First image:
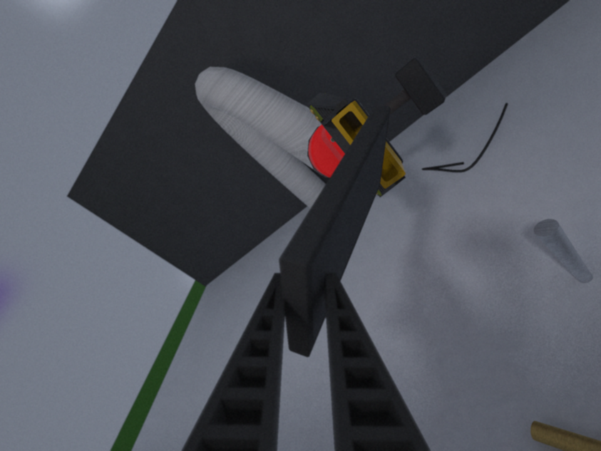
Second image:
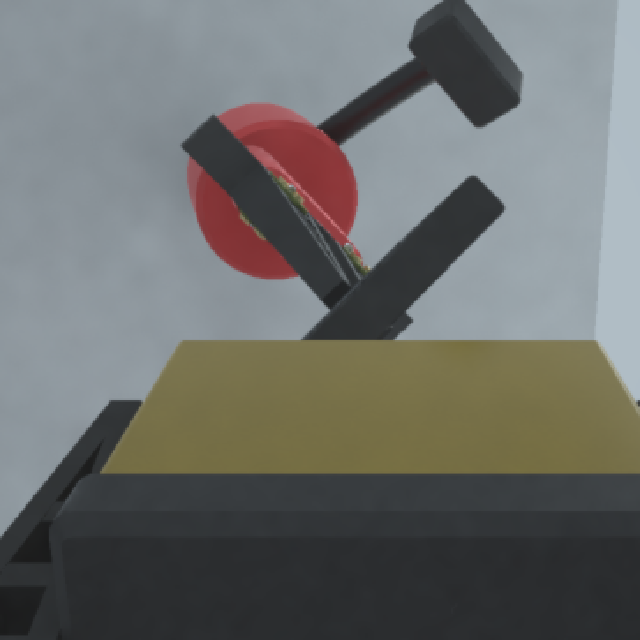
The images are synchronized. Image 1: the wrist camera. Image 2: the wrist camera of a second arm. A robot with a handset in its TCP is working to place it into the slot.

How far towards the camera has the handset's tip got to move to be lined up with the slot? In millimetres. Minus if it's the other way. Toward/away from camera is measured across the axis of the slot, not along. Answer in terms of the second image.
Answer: -6.7
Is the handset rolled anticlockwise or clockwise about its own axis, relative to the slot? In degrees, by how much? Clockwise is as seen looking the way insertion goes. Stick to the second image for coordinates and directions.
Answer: Clockwise, 44°
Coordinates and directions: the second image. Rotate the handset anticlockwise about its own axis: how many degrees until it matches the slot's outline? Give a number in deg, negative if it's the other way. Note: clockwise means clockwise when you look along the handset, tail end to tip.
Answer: 44
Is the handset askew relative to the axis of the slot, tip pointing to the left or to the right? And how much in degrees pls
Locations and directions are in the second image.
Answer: Right, 5°
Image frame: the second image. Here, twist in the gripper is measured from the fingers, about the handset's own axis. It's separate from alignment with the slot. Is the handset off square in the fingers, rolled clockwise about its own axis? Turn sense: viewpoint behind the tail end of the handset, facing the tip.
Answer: No
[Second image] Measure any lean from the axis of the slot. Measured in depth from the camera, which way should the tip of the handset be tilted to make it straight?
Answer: Away from the camera
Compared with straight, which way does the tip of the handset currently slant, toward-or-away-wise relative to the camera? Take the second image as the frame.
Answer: Toward the camera
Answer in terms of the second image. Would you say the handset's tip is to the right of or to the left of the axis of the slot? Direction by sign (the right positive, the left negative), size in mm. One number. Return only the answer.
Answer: -0.6
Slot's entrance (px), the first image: (368, 147)
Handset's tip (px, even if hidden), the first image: (377, 149)
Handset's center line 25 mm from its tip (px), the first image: (367, 168)
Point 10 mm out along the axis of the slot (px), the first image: (368, 149)
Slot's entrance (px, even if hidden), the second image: (389, 396)
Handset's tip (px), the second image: (386, 294)
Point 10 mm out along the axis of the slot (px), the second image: (389, 372)
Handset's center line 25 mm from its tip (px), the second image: (375, 299)
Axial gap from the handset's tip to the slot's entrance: 30.8 mm
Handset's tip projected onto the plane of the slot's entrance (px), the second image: (385, 356)
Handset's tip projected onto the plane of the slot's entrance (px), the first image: (377, 141)
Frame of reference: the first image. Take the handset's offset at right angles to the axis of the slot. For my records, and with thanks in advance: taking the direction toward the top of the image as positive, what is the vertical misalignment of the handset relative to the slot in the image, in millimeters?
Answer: +3.9 mm
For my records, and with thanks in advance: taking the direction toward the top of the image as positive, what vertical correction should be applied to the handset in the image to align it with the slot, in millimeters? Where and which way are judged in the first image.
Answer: -3.9 mm
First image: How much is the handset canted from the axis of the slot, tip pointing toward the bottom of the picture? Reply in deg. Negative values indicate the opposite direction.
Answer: -17
